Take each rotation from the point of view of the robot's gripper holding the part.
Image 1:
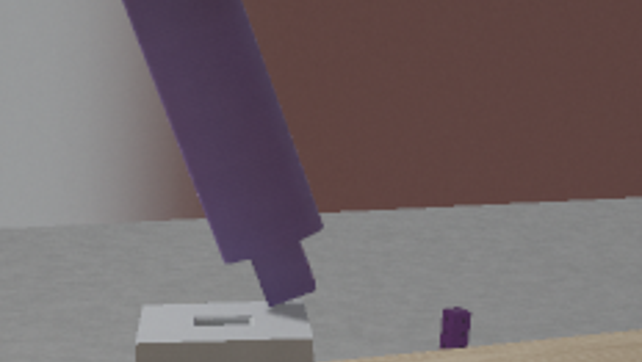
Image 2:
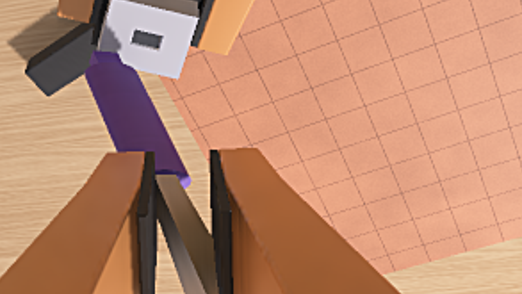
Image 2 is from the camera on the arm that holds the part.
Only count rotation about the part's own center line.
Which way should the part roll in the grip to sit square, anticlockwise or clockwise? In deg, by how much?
21 deg anticlockwise
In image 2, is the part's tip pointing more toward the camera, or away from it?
away
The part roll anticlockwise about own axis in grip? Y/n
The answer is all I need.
no
